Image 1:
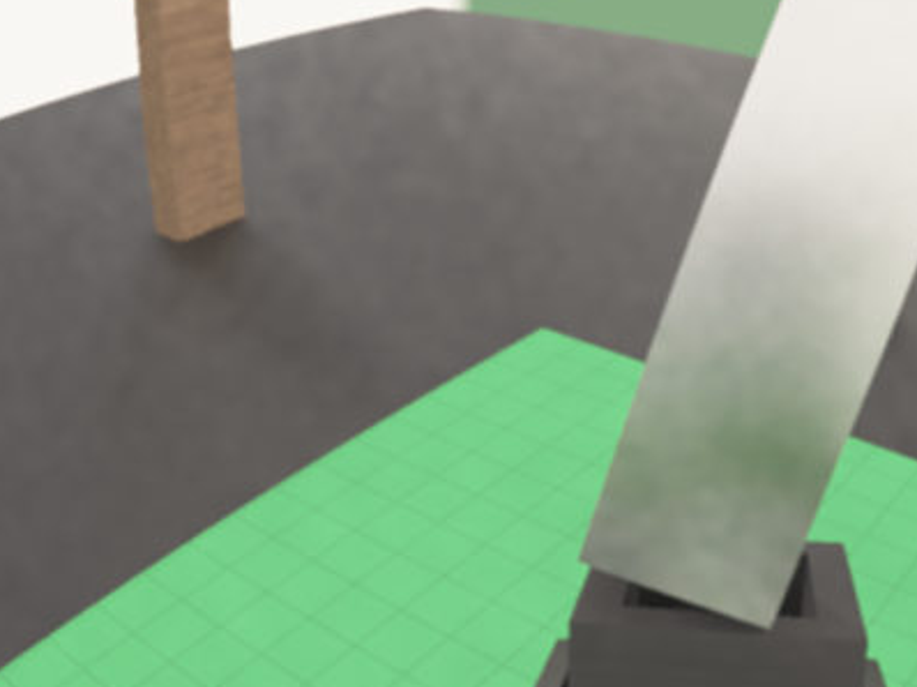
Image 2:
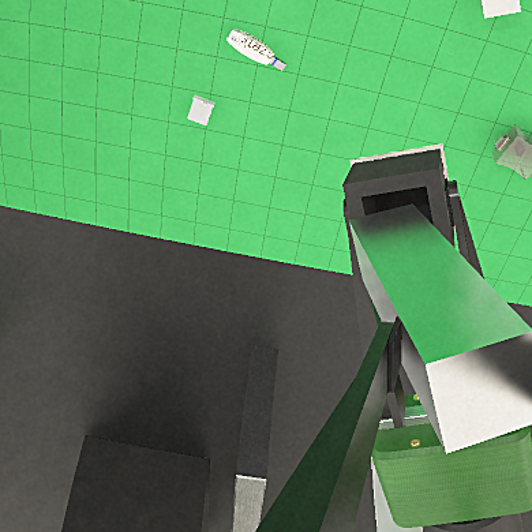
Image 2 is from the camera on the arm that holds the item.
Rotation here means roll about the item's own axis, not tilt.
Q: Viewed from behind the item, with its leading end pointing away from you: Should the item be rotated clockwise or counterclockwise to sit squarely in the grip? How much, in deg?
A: 13 degrees clockwise

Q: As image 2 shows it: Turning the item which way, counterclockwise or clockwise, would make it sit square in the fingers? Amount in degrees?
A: 13 degrees clockwise

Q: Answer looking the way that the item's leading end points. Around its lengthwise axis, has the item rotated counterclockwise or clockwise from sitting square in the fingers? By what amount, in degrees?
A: 13 degrees counterclockwise
